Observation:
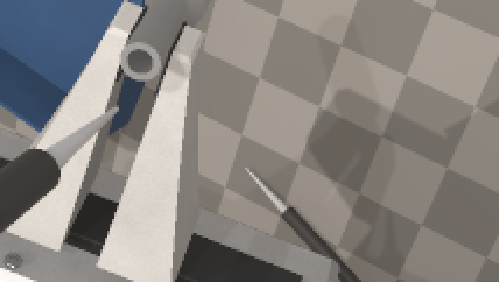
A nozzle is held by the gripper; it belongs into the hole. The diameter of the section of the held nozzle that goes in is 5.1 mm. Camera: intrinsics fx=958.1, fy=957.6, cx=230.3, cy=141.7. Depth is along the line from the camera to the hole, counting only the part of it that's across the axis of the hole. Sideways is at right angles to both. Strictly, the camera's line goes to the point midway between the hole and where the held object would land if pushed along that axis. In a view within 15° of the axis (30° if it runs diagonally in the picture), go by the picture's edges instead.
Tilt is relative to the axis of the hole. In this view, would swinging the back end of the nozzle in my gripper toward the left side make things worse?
Yes
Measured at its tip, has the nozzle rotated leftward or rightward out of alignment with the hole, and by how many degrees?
Rightward, 11°
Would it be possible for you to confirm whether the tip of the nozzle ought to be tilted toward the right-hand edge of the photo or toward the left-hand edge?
It ought to be tilted toward the left-hand edge.
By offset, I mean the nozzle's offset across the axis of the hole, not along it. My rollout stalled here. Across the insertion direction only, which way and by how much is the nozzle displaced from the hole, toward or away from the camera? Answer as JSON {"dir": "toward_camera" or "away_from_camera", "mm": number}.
{"dir": "away_from_camera", "mm": 1}
